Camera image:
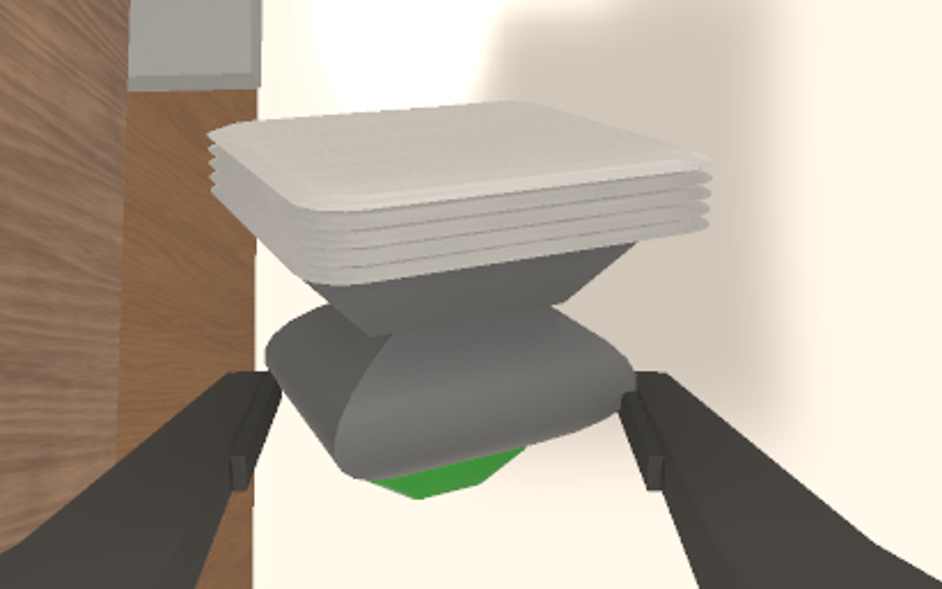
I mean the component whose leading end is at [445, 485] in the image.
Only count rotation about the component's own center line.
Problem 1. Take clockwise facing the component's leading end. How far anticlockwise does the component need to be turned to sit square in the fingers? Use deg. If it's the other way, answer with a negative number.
+25
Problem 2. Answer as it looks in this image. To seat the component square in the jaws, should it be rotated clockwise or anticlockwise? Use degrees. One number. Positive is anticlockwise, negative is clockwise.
-25
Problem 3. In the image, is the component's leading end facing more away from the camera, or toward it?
away
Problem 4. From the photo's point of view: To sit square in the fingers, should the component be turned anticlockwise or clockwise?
clockwise
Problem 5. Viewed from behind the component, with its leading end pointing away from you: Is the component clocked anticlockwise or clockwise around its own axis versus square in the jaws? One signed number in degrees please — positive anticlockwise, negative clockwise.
+25
